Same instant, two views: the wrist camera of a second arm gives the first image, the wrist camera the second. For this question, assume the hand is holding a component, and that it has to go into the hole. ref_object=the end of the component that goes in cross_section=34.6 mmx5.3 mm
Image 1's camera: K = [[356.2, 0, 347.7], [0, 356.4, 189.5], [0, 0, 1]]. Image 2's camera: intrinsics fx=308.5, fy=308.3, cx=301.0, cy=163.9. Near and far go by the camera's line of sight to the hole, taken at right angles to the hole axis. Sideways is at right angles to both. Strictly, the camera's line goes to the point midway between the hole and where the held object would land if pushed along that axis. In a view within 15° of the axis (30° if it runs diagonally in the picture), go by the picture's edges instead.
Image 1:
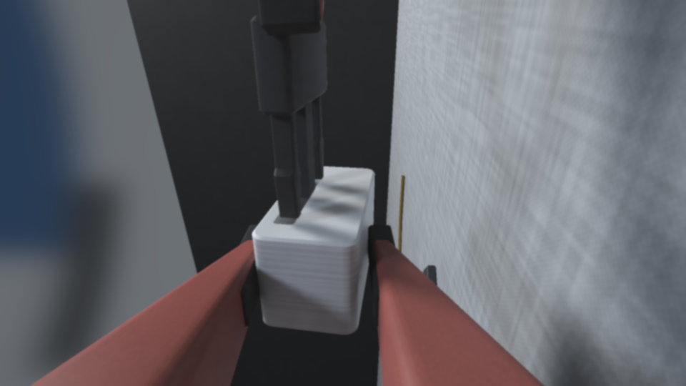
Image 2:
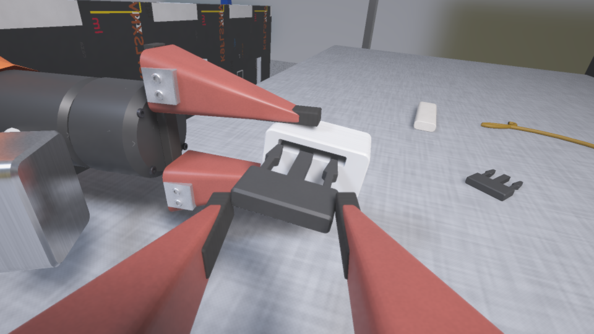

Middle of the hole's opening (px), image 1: [300, 196]
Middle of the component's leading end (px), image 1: [304, 194]
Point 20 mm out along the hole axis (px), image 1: [296, 133]
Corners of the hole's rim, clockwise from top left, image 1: [306, 175], [322, 176], [293, 225], [272, 223]
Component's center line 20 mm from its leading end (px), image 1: [300, 129]
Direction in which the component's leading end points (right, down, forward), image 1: [0.00, 0.92, 0.40]
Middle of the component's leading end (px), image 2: [306, 156]
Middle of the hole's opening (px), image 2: [311, 152]
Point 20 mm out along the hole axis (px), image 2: [302, 171]
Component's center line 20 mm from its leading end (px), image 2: [296, 175]
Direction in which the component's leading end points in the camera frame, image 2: [0.22, -0.44, 0.87]
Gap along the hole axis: 1.9 mm
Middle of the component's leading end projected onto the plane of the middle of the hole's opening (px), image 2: [306, 155]
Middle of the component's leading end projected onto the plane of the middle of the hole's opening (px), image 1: [304, 199]

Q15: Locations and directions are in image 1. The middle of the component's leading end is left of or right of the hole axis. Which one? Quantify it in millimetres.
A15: 1.2 mm right

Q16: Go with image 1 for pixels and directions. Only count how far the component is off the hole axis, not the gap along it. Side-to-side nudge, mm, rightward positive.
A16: -1.2 mm

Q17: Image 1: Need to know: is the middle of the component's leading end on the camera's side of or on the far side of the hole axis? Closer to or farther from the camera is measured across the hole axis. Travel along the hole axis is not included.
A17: Camera's side

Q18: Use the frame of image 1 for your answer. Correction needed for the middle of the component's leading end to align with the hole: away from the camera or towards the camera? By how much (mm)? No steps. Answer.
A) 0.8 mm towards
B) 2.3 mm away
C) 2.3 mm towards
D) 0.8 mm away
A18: B

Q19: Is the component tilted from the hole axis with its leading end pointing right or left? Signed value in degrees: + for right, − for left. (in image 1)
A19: 0

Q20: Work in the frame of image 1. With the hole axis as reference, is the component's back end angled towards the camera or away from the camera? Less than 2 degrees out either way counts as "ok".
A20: ok

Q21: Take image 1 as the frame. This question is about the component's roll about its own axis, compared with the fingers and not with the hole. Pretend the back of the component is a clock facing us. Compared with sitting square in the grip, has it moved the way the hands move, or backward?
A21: It has moved the way the hands move, 12°.

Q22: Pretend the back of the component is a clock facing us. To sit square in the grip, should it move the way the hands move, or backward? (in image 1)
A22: It should move backward, 12°.
